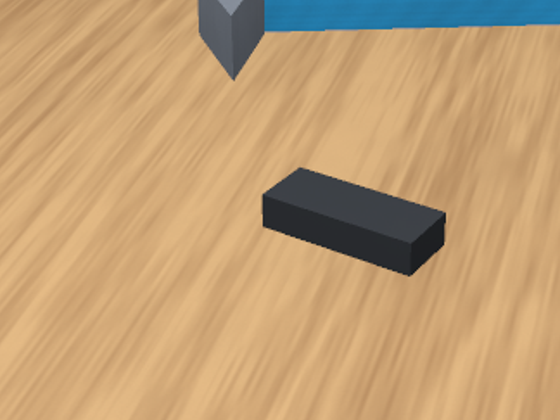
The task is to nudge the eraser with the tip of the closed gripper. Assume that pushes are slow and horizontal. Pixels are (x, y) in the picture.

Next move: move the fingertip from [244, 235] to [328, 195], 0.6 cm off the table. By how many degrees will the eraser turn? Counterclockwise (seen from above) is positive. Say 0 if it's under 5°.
-42
